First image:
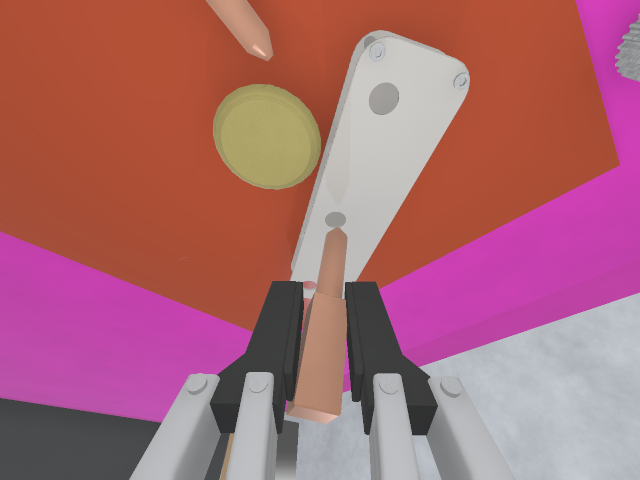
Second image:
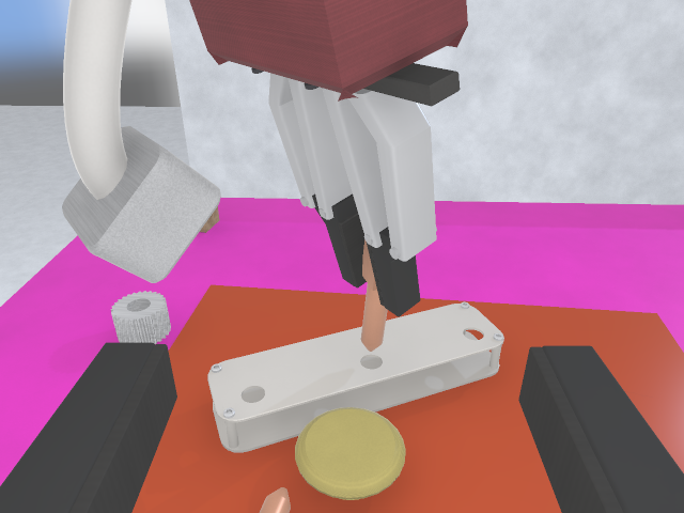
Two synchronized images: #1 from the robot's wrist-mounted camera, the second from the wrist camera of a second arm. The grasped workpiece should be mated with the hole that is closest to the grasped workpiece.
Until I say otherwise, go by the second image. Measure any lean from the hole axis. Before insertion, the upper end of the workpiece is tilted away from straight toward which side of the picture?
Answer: Right

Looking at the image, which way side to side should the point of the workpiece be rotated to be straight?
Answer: Right

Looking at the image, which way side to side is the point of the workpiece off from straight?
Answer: Left

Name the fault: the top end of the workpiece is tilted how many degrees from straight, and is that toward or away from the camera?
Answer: 6 degrees toward the camera

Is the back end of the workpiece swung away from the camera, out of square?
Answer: No
